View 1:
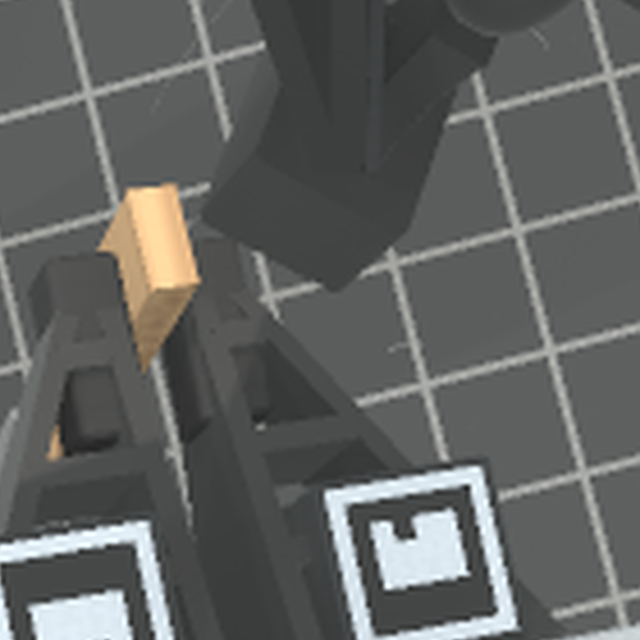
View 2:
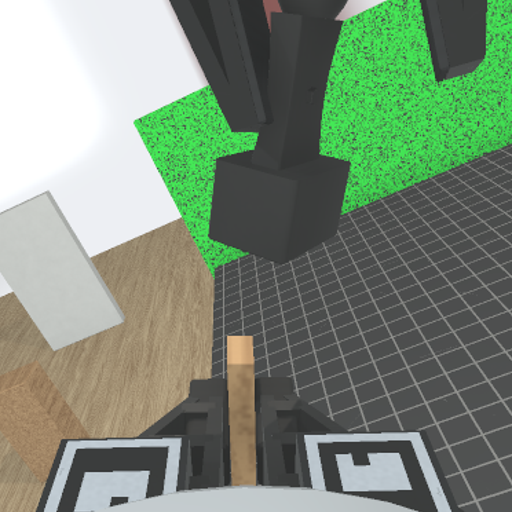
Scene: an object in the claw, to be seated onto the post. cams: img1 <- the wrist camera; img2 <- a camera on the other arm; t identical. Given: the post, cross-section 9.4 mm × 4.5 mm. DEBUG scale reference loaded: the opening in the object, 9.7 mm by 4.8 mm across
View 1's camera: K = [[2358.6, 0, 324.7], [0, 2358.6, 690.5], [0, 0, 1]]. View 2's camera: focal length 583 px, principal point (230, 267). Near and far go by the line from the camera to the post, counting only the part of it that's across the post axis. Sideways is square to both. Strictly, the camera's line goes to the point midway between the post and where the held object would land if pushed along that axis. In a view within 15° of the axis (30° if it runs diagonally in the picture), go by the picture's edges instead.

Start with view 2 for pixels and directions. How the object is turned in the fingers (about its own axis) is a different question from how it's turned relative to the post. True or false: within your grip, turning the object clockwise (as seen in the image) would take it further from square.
True

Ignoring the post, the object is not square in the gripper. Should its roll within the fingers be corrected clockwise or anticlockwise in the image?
Anticlockwise

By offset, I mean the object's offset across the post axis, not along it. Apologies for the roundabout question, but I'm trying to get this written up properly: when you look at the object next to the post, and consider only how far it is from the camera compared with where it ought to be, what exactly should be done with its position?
Move it farther from the camera

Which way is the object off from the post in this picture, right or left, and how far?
Right, 6 mm

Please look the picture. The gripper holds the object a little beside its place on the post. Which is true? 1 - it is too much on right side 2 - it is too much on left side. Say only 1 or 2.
1

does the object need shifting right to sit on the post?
no

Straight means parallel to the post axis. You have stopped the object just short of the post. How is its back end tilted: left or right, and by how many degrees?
Right, 8°

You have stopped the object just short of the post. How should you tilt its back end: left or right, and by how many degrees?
Left, 8°

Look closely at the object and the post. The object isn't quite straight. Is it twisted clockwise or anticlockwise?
clockwise
